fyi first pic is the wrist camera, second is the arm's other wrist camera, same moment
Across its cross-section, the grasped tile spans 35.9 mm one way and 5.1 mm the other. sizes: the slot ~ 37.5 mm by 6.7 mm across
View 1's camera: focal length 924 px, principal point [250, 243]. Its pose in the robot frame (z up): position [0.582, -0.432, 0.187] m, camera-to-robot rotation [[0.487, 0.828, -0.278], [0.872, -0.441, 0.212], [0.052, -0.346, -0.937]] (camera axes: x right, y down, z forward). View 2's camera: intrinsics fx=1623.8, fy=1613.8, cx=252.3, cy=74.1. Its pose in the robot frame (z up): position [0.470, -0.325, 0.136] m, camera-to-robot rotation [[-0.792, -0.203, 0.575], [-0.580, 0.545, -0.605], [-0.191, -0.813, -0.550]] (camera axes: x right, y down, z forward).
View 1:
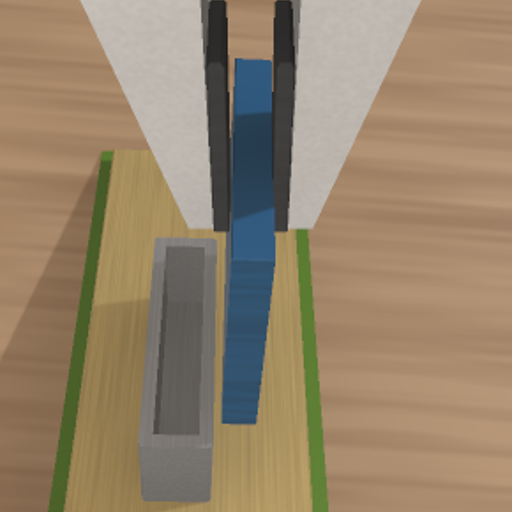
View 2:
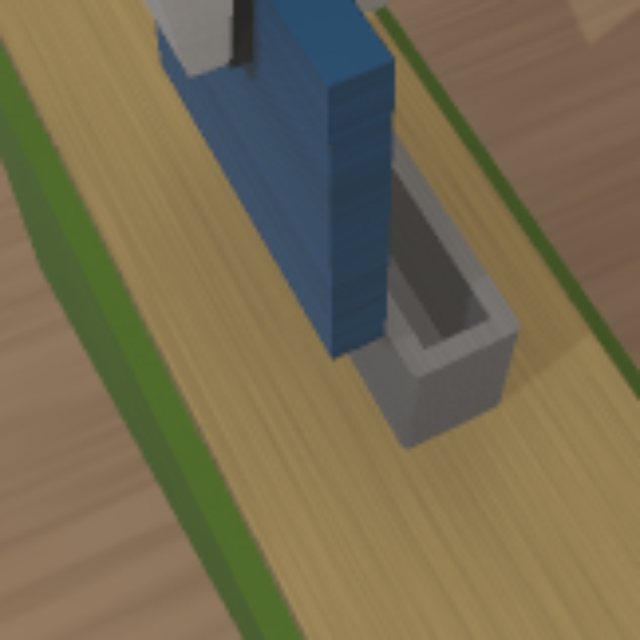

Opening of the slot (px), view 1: [181, 332]
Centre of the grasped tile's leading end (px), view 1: [239, 323]
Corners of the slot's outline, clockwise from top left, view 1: [166, 245], [205, 247], [199, 435], [152, 434]
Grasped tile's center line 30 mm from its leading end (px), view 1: [249, 193]
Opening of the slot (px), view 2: [355, 171]
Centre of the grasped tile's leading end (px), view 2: [266, 192]
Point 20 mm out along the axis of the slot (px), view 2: [363, 46]
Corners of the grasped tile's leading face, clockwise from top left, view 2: [161, 66], [208, 47], [385, 337], [332, 361]
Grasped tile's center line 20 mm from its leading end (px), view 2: [256, 55]
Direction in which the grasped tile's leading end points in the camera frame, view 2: [0.05, 0.61, 0.79]
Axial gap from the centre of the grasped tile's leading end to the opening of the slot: 3 mm
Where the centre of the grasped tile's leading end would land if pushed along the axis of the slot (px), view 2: [266, 209]
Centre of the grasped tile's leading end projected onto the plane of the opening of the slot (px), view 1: [238, 334]
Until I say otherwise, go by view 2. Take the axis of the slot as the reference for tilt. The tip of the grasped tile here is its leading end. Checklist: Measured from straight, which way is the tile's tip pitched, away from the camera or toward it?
The tip is pitched 3° toward the camera.
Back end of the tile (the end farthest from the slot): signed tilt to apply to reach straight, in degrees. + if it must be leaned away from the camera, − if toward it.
-3°
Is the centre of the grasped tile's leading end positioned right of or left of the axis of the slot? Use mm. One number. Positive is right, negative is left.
-8
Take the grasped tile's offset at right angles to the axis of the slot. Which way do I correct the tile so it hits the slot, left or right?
right
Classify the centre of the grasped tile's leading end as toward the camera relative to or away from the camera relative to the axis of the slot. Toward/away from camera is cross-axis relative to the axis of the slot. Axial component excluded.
Toward
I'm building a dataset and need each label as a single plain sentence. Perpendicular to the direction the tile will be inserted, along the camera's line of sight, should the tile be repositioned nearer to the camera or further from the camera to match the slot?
It should be repositioned further from the camera.
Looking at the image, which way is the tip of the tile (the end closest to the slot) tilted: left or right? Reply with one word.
right
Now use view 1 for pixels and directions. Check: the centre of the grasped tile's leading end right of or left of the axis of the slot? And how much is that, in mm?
Right, 9 mm
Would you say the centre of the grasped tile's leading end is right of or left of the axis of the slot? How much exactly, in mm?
Right, 9 mm
